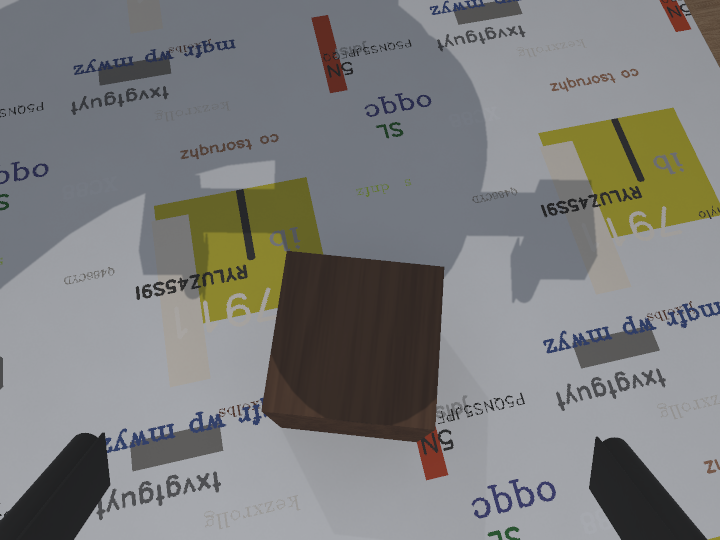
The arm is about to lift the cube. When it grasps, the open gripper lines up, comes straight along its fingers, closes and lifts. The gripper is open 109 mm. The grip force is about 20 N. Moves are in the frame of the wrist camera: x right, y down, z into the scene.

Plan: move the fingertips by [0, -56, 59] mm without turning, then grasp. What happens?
It slips out as the fingers close.
